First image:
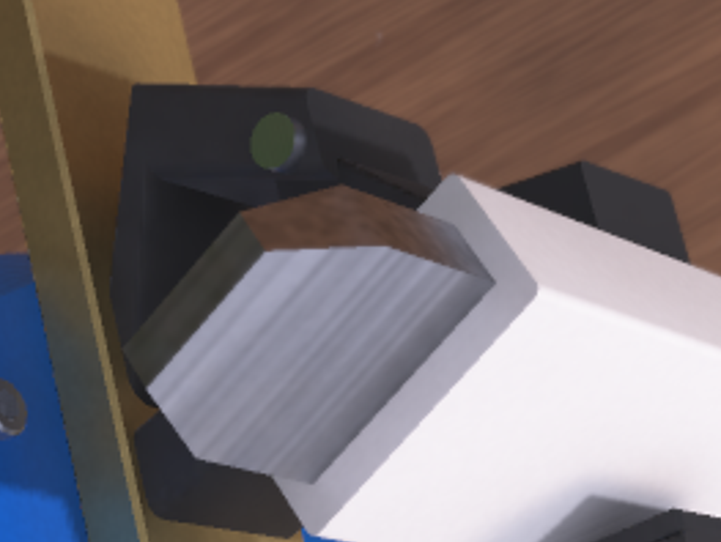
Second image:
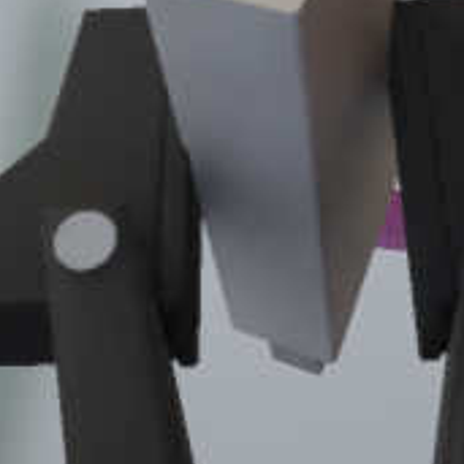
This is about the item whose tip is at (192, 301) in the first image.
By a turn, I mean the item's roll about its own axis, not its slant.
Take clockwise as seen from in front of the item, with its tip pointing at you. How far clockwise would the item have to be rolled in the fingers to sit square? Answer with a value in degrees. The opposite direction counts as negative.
22.1
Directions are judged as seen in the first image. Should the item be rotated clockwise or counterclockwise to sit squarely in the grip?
clockwise
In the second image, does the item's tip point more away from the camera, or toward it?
away
